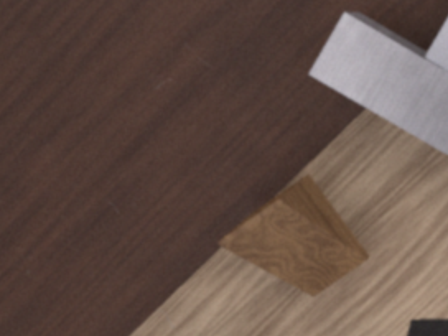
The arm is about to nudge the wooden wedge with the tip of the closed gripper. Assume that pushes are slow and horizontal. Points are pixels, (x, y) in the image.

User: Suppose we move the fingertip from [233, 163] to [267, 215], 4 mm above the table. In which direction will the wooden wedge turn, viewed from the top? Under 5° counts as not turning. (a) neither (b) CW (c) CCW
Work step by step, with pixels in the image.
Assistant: In the image, it goes mostly down.
The center of mass is at [294, 232]. Projected to the push's height, it's at [300, 226].
The push's line passes left of the center of mass.
Pushing down, left of the center of mass, turns it counterclockwise.
Answer: c
